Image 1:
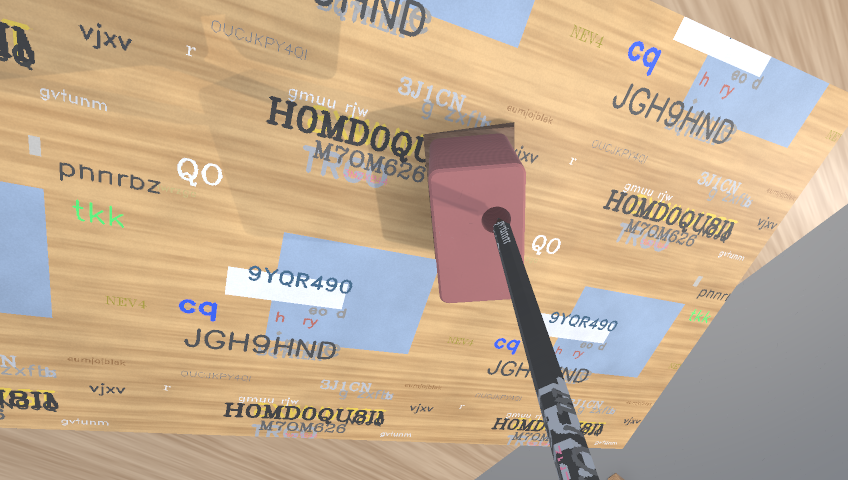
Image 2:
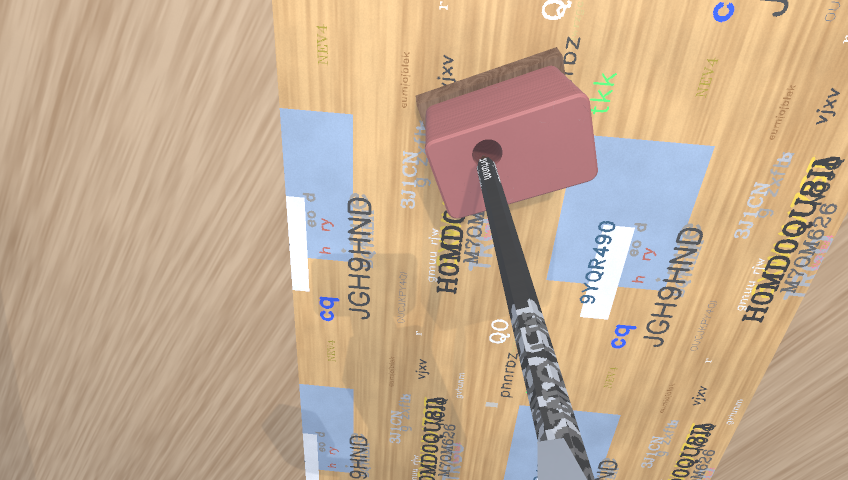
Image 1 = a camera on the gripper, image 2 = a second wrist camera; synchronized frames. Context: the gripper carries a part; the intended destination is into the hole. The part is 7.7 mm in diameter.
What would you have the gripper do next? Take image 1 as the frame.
It's lined up and straight, so slide it straight in.
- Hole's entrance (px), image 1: (496, 220)
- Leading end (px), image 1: (498, 218)
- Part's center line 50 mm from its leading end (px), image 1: (519, 285)
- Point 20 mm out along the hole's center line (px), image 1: (502, 242)
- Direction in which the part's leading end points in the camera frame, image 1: [0.00, -0.48, 0.88]
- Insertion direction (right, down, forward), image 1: [0.00, -0.48, 0.88]
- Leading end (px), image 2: (483, 156)
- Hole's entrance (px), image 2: (487, 153)
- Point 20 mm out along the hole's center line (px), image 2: (493, 174)
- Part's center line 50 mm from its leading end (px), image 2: (500, 218)
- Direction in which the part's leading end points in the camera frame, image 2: [-0.02, -0.57, 0.82]
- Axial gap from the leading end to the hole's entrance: 3 mm
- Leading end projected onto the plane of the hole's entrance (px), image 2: (482, 153)
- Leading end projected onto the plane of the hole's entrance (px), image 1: (497, 216)
